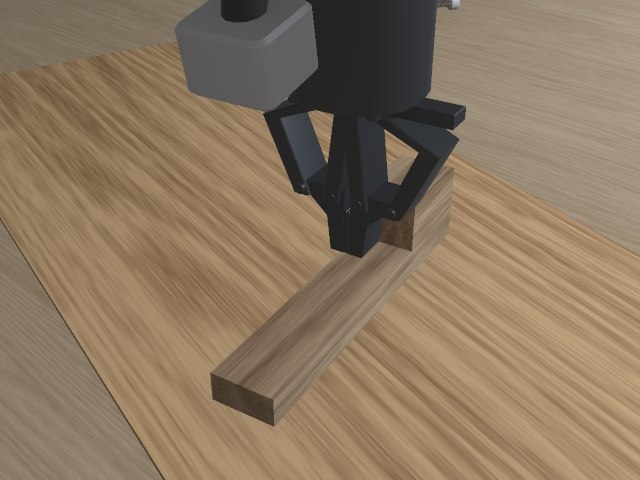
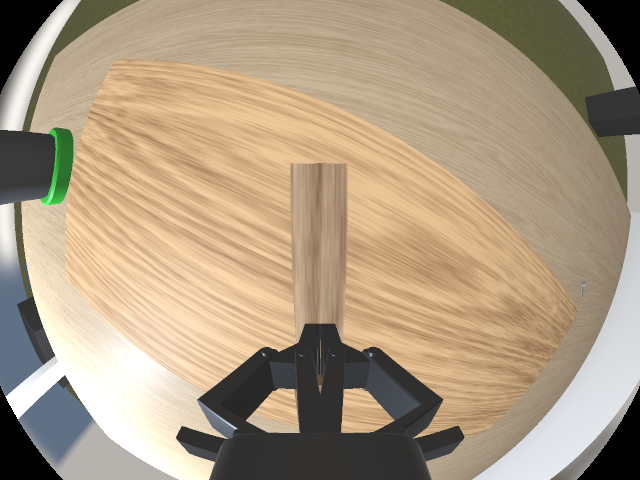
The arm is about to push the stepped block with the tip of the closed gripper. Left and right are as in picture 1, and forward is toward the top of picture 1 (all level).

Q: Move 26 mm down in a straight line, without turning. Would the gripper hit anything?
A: Yes.
